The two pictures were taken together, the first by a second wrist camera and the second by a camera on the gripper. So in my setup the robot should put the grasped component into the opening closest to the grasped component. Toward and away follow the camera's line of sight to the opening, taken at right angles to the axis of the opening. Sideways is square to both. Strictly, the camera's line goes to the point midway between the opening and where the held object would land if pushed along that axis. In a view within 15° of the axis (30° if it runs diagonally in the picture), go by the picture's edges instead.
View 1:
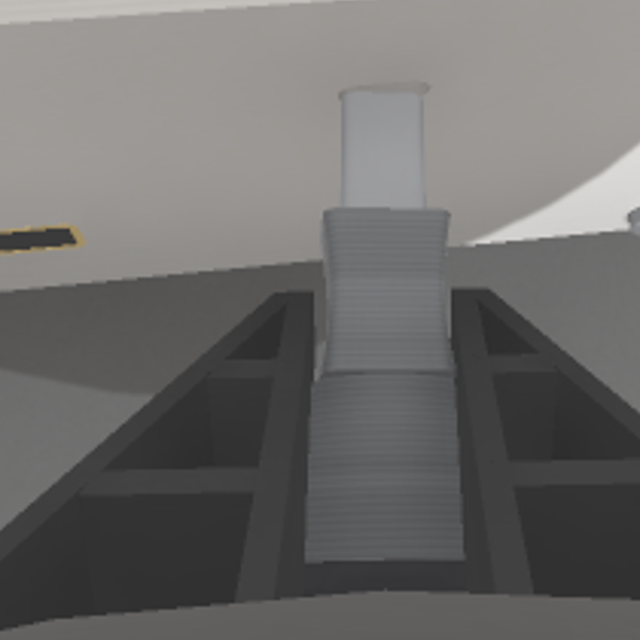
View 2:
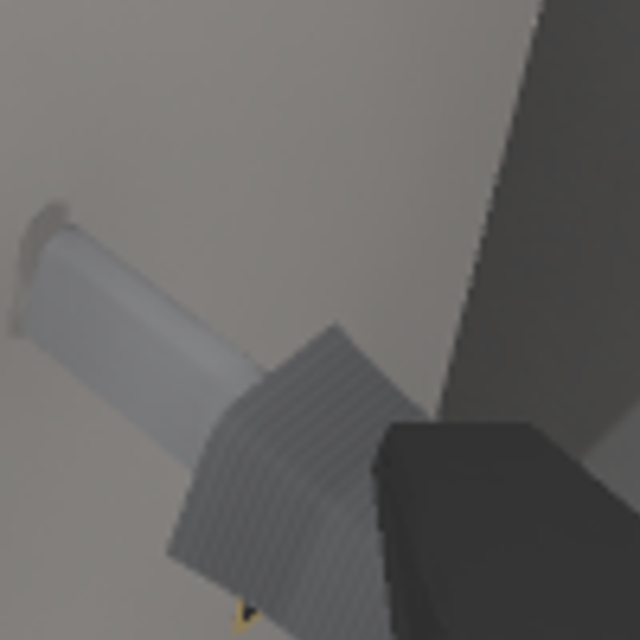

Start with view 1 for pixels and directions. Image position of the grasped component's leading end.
(382, 98)

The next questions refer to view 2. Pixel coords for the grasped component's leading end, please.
(47, 278)

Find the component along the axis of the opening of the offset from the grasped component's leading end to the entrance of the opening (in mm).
0.4 mm

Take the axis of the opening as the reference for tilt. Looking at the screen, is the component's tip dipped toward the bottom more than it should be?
No

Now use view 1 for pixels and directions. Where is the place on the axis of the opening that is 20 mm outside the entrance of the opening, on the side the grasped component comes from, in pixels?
(418, 372)

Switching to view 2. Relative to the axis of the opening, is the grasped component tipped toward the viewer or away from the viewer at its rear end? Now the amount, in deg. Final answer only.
Away, 4 degrees

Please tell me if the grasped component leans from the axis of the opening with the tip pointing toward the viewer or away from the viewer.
Toward

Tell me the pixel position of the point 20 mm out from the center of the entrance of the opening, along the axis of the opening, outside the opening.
(507, 591)

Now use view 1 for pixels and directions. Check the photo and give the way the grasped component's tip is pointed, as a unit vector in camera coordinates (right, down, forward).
[-0.02, -0.89, 0.46]

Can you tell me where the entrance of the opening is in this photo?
(384, 92)

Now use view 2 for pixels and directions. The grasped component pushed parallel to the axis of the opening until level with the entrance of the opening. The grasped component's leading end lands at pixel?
(38, 272)

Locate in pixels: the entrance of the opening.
(38, 269)

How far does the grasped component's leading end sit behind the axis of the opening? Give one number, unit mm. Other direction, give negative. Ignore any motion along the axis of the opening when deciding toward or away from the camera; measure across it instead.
0.2

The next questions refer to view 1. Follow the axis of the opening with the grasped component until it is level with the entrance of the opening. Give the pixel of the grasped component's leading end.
(381, 92)

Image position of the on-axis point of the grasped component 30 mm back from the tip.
(386, 551)

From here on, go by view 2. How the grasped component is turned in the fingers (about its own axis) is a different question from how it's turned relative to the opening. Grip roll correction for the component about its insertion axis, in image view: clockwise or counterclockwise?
counterclockwise

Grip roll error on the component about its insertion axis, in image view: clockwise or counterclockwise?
clockwise

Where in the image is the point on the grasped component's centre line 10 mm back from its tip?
(260, 446)

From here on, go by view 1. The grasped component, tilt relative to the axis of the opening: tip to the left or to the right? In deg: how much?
Right, 6 degrees

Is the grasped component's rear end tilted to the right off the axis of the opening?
No
